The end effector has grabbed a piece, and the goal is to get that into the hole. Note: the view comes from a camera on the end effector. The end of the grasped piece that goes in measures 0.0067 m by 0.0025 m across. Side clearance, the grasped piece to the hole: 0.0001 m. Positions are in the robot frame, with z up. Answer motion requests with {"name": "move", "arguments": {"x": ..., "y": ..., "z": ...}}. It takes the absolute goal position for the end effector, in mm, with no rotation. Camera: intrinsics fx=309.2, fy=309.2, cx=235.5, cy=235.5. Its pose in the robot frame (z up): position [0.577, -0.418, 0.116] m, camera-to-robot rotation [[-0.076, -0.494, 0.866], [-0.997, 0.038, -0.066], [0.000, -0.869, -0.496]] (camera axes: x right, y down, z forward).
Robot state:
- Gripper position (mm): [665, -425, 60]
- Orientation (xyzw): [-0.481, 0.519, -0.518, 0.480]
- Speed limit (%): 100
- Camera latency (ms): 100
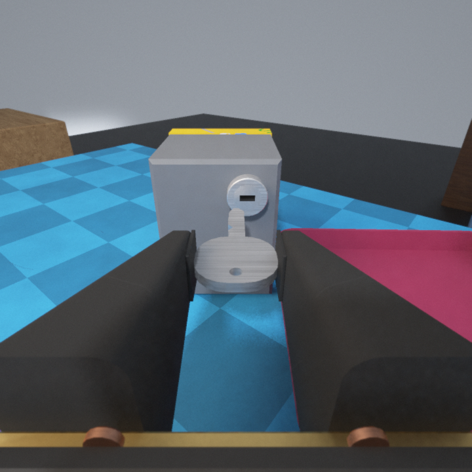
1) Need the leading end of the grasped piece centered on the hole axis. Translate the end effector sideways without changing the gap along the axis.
{"name": "move", "arguments": {"x": 665, "y": -430, "z": 63}}
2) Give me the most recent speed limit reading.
100%
